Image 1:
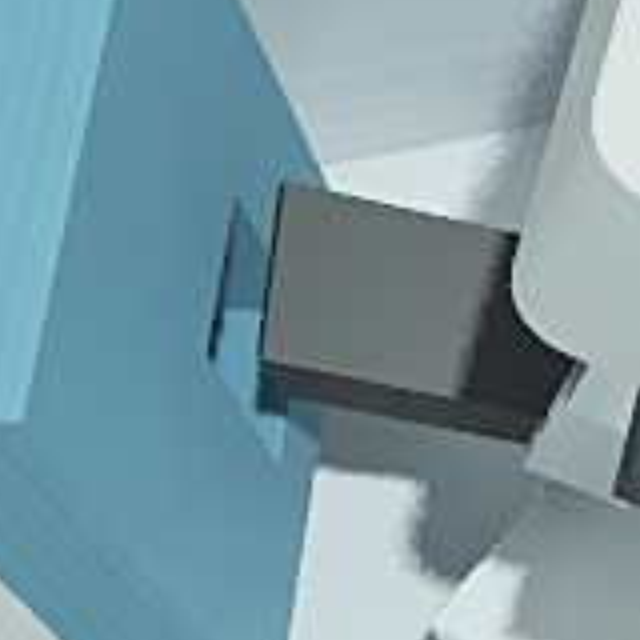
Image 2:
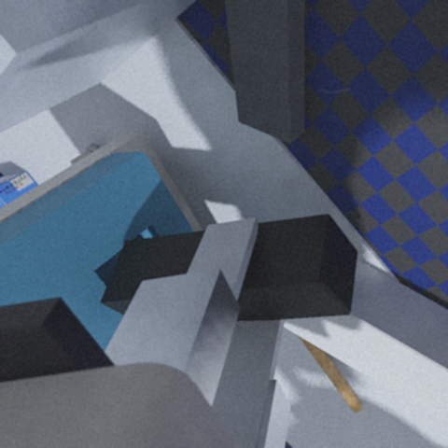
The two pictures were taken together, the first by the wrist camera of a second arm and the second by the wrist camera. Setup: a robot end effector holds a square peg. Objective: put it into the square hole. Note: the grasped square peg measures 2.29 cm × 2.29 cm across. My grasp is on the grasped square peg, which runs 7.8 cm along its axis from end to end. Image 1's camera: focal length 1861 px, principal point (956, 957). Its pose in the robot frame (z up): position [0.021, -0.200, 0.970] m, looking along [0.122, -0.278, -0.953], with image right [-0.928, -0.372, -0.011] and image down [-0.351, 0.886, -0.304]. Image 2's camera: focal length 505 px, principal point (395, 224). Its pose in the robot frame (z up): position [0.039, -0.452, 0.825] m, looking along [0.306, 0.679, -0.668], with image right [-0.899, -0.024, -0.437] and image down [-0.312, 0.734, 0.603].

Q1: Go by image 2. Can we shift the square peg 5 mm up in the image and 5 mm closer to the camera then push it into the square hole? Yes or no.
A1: No. That move goes the wrong way. Tilt the square peg's back end 12 degrees down in the image and 12 degrees closer to the camera, pivoting on its leading end. Roll it 21 degrees clockwise, as seen from its back end. Shift the square peg 5 mm up in the image and 5 mm farther from the camera. Then slide it straight in.
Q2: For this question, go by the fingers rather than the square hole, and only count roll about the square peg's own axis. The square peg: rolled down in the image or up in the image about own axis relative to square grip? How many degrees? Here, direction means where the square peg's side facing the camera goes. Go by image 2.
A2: Down, 20 degrees
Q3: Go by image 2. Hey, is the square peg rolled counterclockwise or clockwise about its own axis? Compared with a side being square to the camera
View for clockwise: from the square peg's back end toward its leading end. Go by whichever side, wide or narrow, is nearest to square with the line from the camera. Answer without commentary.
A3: Clockwise
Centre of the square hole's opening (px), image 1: (258, 330)
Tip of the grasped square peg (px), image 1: (276, 291)
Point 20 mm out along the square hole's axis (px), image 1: (403, 333)
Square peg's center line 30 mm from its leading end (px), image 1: (504, 340)
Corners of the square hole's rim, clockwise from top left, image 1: (237, 191), (303, 311), (278, 461), (208, 352)
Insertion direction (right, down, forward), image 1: [-1.00, -0.03, 0.02]
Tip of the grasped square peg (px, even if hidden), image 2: (135, 285)
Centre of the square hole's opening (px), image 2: (144, 273)
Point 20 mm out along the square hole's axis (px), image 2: (179, 279)
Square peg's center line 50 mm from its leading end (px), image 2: (261, 273)
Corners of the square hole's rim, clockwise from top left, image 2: (94, 270), (152, 224), (187, 276), (137, 323)
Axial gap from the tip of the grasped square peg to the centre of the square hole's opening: 5 mm
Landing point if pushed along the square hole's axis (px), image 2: (127, 284)
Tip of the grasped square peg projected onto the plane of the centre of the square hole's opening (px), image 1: (240, 290)
